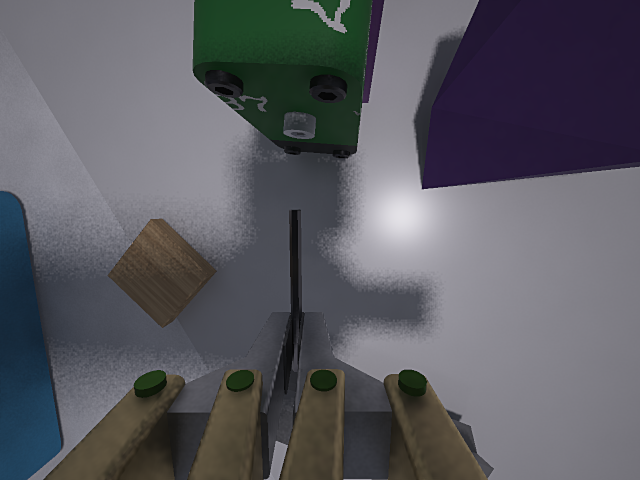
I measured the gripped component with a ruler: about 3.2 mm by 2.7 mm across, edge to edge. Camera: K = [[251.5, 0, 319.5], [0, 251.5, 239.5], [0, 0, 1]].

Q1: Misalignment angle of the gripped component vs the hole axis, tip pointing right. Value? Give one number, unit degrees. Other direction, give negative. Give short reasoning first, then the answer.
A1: Tip at (295,209)
30 mm back along its center line: (296,316)
If it were straight, that would be at (285,317)
The difference has a component of 10.6 px right
At about 3.58 px/mm, that's 10.6 / 3.58 = 3.0 mm
Its rear end leans asin(3.0 / 30) = 6° that way, so its tip points left
Final answer: -6

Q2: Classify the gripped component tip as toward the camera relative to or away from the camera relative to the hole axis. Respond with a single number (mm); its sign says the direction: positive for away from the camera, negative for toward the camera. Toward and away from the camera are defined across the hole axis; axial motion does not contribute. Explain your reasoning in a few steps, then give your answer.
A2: Tip at (295,209), hole at (299,134)
Gap along the axis ≈ 17.8 mm
Pushed straight in, it lands at (301,138)
Its miss has a component of 3.9 px away from the camera
Scale that way ≈ 1.05 px/mm
Offset = 3.9 / 1.05 = 3.7 mm
Final answer: 3.7

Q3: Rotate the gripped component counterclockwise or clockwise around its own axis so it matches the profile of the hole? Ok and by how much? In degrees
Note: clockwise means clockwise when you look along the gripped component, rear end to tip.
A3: Unclear from this view: somewhere between 2° clockwise and 37° counterclockwise. A closer look or another angle would help.

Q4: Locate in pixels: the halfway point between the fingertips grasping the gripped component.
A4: (297,332)

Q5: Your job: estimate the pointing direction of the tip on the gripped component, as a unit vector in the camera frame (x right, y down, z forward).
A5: [0.00, -0.99, -0.17]

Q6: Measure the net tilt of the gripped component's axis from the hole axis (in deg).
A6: 6°
